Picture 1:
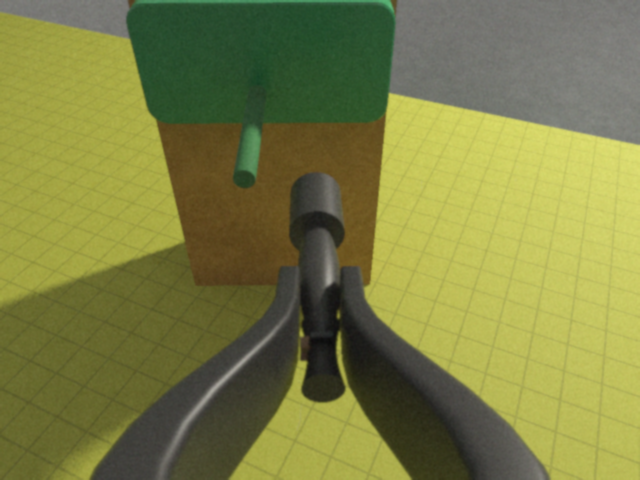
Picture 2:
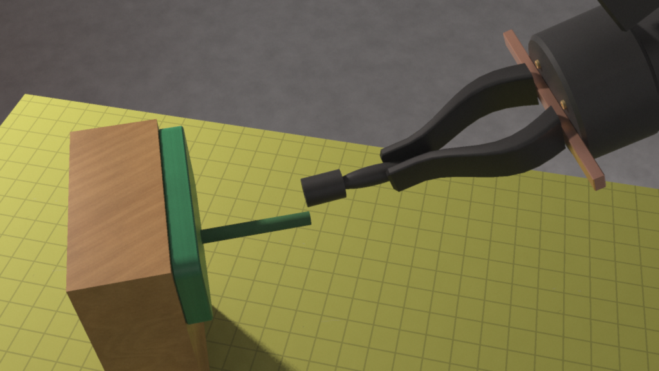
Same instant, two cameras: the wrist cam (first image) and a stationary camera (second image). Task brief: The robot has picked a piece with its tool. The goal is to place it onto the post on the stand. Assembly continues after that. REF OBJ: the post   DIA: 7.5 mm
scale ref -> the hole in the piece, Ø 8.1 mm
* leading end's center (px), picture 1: (315,193)
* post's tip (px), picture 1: (244,179)
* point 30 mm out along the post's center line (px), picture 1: (234,243)
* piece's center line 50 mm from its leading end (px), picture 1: (319,298)
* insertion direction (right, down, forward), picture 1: [-0.01, -0.68, 0.73]
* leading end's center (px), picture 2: (303,193)
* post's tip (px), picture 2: (310,218)
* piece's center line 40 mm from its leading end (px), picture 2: (373,175)
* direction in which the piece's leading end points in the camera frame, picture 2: [-0.97, 0.25, -0.08]
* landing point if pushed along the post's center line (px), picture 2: (302,193)
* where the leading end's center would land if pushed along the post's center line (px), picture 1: (315,191)
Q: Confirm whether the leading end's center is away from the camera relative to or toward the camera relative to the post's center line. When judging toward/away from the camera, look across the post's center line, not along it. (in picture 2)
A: away
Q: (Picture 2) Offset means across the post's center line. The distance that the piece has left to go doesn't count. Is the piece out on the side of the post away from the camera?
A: Yes
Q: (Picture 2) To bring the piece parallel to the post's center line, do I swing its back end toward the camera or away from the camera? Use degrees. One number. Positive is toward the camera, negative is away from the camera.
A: -4
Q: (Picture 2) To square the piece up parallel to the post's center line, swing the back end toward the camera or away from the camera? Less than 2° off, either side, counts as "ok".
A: away
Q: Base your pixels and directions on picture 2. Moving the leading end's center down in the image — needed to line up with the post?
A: yes
